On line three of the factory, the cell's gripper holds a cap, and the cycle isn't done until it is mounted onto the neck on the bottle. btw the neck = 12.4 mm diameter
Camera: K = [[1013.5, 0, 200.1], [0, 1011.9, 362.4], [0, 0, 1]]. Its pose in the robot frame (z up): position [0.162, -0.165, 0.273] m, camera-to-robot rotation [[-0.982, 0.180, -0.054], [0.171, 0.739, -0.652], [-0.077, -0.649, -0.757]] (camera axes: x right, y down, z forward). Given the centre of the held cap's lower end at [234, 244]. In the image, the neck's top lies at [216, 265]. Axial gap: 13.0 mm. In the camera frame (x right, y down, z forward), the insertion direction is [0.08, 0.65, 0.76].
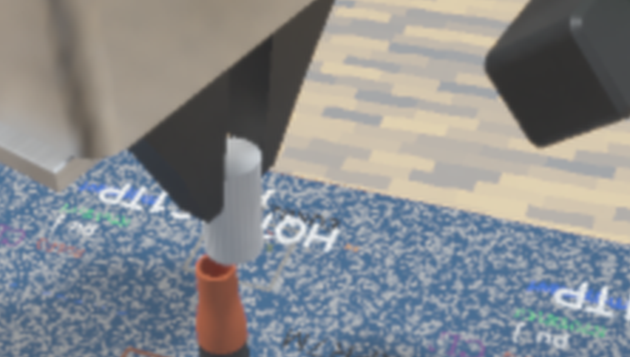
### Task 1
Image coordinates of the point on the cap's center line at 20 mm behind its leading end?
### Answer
[230, 189]
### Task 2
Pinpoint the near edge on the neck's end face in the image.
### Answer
[217, 280]
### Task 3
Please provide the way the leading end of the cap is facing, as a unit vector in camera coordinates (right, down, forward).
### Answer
[0.07, 0.65, 0.75]
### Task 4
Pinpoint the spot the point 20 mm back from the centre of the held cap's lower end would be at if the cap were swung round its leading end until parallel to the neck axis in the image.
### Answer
[230, 190]
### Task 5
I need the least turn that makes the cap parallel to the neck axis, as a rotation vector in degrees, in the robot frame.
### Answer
[0, 0, 0]
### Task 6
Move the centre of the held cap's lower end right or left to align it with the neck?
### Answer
left
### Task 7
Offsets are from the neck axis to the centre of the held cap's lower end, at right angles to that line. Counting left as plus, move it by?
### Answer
5.7 mm
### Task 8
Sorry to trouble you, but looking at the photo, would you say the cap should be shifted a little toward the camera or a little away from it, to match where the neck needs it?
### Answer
away
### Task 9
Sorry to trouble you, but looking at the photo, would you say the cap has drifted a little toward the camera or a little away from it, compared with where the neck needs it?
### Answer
toward
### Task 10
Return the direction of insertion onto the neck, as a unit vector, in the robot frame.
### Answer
[0.00, 0.00, -1.00]
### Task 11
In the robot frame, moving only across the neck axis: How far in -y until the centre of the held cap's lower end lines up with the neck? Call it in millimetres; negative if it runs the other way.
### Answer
6.4
